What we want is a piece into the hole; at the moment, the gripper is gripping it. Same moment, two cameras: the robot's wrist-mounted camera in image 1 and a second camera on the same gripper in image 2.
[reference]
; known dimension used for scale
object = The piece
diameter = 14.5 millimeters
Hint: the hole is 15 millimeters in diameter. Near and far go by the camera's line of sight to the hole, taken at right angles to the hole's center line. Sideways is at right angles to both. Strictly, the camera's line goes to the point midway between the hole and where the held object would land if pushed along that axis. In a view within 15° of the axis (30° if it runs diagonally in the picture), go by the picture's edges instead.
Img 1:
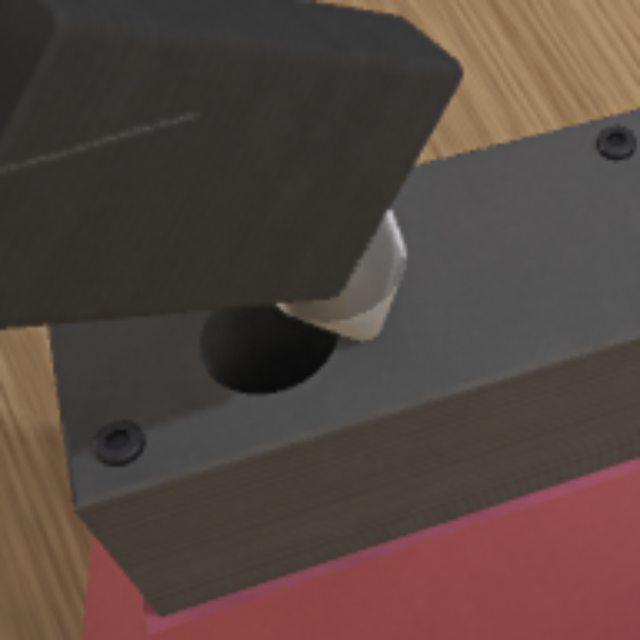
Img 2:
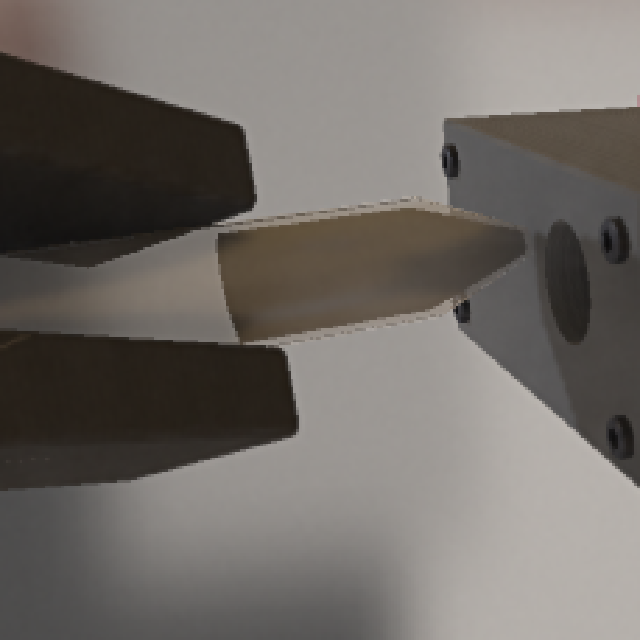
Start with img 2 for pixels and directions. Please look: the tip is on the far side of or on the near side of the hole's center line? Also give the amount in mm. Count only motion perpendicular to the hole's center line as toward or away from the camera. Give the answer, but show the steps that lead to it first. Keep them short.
Img 2: tip at (527, 241), hole at (566, 283)
Img 1: tip at (365, 327), hole at (270, 336)
Let g be the gap along the axis, d the offset away from img 2's camera, and s the offset downward in img 2
s ≈ -5.5 mm
In img 2 it looks 4.2 mm out along the axis: 0.94 g + 0.34 d + 0.01 s = 4.2
In img 1 it looks 9.5 mm across the axis (right is positive): 1.0 d - 0.1 s = 9.5
Solving: g = 1.3 mm, d = 9.0 mm
Answer: 9.0 mm to the far side
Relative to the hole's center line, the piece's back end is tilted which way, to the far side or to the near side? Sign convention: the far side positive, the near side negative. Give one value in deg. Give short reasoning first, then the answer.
If it were straight, the piece would be seen about 72° from end-on
It's seen about 69° from end-on
Its back end leans 72 - 69 = 3° to the near side, so its tip points to the far side
Answer: -3
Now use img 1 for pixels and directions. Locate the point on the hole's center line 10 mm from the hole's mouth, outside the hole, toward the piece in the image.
(249, 289)
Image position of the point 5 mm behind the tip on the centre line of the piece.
(354, 304)
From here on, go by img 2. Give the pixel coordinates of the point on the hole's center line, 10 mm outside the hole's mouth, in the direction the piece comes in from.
(485, 293)
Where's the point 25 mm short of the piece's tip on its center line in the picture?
(325, 273)
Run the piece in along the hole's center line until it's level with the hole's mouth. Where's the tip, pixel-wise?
(536, 240)
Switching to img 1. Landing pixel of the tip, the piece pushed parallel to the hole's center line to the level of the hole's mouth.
(367, 332)
